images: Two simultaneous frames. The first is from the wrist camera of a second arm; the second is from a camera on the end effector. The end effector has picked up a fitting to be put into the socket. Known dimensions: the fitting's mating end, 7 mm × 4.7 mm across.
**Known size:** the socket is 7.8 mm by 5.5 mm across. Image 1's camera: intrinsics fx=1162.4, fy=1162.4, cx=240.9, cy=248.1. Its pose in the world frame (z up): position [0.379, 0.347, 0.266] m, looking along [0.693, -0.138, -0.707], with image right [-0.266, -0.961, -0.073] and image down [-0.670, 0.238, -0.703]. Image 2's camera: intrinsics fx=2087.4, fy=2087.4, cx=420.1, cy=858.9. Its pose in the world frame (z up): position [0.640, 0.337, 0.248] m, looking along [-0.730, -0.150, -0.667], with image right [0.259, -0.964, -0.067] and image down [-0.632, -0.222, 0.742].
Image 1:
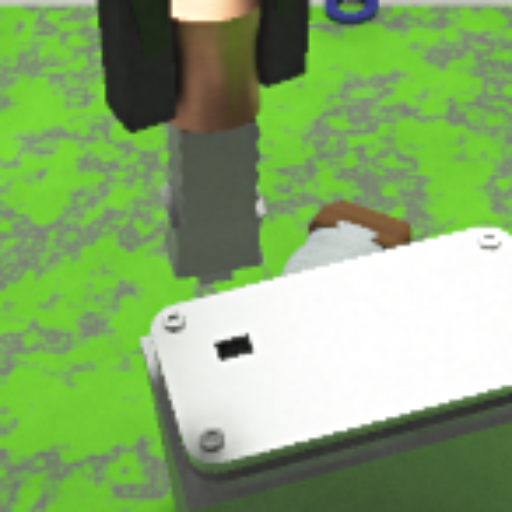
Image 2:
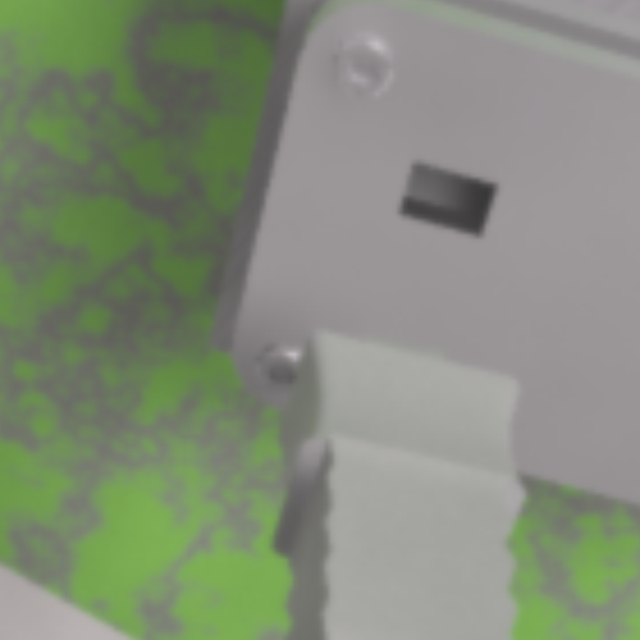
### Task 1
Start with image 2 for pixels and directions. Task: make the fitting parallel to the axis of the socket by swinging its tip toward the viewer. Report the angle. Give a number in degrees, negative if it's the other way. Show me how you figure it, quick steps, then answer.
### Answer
Tip at (396, 362)
30 mm back along its center line: (396, 607)
If it were straight, that would be at (366, 596)
The difference has a component of 8.1 px away from the viewer
At about 10.09 px/mm, that's 8.1 / 10.09 = 0.8 mm
Its rear end leans asin(0.8 / 30) = 2° that way, so its tip points toward the viewer
=> -2

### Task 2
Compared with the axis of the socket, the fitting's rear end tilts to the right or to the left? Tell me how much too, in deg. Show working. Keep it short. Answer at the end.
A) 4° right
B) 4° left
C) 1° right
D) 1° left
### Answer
Tip at (396, 362)
30 mm back along its center line: (396, 607)
If it were straight, that would be at (366, 596)
The difference has a component of 30.3 px to the right
At about 13.34 px/mm, that's 30.3 / 13.34 = 2.3 mm
Its rear end leans asin(2.3 / 30) = 4° that way, so its tip points to the left
=> A

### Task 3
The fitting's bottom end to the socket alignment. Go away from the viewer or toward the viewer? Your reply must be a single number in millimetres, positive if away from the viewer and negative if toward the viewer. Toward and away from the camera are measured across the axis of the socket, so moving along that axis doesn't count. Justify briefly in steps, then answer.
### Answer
Image 2: tip at (396, 362), socket at (448, 200)
Image 1: tip at (213, 275), socket at (234, 347)
Let g be the gap along the axis, d the offset away from image 2's camera, and s the offset to the right in image 2
s ≈ -2.8 mm
In image 2 it looks 13.5 mm out along the axis: 0.51 g + 0.86 d + 0.01 s = 13.5
In image 1 it looks 14.7 mm out along the axis: 0.65 g - 0.72 d + 0.25 s = 14.7
Solving: g = 24.8 mm, d = 1.0 mm
=> -1.0

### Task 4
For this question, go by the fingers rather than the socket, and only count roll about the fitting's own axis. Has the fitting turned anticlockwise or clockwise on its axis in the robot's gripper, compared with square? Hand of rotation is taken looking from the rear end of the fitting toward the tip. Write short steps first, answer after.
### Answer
Across its tip, its midline runs from (356, 352) to (436, 372)
Square in the fingers, that would run from (355, 362) to (438, 362)
So it's rolled about 16° clockwise
=> Clockwise
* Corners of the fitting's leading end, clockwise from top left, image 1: (194, 269), (228, 263), (233, 280), (199, 286)
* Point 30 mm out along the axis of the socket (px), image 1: (222, 249)
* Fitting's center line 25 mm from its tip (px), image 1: (212, 180)
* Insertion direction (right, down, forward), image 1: [0.07, 0.70, 0.71]
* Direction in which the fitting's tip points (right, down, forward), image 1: [-0.01, 0.71, 0.70]
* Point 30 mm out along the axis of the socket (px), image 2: (426, 393)
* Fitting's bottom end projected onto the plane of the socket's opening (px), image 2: (417, 205)
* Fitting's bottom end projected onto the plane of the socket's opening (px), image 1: (224, 355)

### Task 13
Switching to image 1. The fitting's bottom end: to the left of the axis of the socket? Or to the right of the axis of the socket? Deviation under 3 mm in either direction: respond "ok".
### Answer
ok
